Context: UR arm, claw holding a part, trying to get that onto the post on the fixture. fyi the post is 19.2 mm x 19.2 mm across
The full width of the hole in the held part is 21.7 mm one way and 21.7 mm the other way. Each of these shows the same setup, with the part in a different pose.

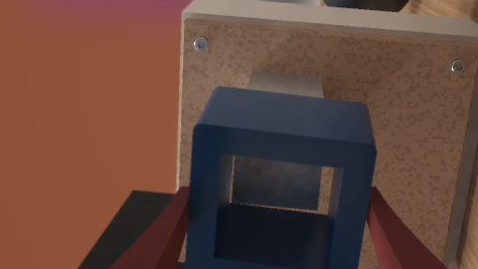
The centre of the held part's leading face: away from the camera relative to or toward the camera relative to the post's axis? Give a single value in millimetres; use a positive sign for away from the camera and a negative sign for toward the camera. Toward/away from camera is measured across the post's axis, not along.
-1.5

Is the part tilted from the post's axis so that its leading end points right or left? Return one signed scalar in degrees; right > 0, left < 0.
+1.5

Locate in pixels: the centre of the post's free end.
[277, 167]

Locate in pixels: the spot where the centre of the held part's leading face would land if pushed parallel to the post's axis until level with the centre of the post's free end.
[283, 161]

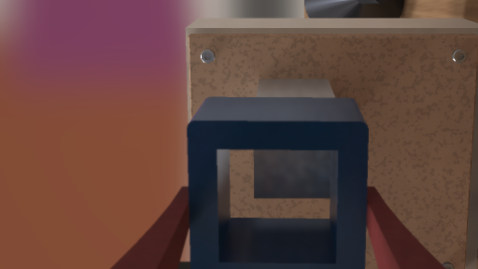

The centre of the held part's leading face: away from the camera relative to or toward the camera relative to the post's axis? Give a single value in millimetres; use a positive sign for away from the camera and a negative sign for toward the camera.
+1.9

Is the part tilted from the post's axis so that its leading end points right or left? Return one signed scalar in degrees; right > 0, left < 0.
+1.4

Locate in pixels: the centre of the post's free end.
[297, 157]

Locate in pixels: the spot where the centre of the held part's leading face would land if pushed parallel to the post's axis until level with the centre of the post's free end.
[279, 166]

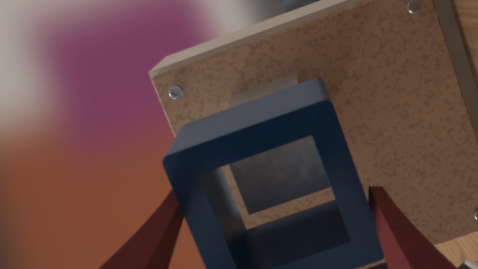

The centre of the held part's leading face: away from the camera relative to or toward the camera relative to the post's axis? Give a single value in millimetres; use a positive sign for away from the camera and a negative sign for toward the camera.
+0.9

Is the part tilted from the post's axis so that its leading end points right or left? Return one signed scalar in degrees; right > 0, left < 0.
0.0

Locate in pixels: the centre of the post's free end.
[274, 162]

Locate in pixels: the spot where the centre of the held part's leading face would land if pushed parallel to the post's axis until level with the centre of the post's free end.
[276, 166]

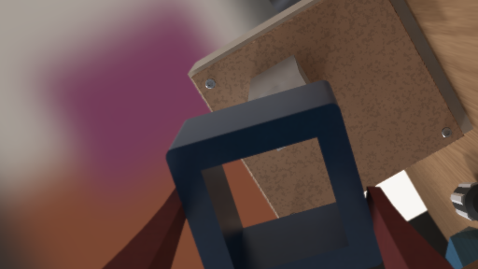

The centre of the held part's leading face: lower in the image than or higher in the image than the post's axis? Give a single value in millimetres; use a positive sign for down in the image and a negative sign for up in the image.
-3.8

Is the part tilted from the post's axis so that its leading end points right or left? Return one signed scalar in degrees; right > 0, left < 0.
+1.2

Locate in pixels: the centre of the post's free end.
[288, 112]

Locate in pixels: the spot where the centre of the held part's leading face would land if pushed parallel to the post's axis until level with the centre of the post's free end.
[272, 101]

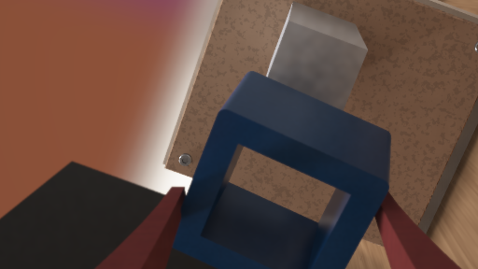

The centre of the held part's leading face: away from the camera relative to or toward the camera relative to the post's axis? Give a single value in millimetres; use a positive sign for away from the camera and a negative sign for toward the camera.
+16.5

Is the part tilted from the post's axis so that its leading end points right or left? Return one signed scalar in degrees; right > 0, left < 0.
+7.9

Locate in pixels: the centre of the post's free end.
[313, 73]

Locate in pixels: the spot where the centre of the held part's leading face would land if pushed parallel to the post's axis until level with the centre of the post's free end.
[293, 141]

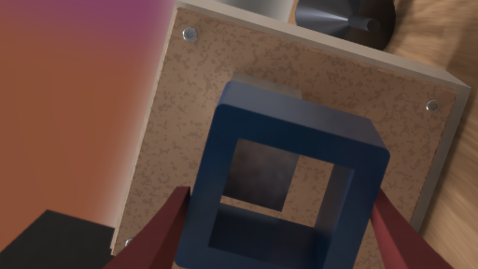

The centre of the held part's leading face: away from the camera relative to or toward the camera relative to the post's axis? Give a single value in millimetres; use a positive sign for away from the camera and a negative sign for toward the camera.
+1.7

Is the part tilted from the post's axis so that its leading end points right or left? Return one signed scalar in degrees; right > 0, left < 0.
0.0

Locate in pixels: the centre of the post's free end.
[251, 159]

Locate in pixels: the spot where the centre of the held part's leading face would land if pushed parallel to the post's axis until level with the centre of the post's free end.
[279, 169]

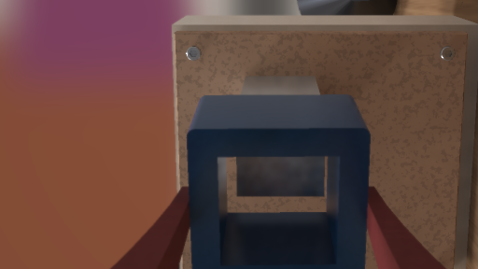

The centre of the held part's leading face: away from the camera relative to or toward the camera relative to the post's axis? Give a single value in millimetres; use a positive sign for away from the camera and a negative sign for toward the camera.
+2.1

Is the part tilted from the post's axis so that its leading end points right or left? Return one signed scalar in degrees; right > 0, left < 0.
-1.0

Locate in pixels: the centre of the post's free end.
[280, 154]

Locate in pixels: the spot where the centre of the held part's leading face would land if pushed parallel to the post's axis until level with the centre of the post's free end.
[276, 164]

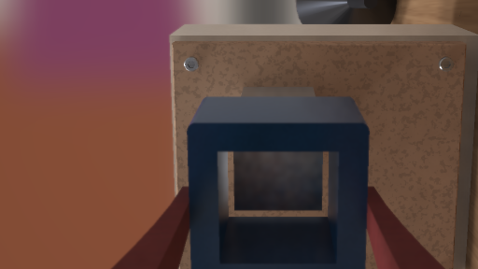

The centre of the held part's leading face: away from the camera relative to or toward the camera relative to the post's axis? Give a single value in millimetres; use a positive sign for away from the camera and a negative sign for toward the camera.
0.0

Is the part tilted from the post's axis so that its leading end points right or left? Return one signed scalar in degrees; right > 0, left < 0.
0.0

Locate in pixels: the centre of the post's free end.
[278, 168]

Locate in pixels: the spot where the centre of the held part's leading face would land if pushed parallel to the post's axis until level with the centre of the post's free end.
[278, 168]
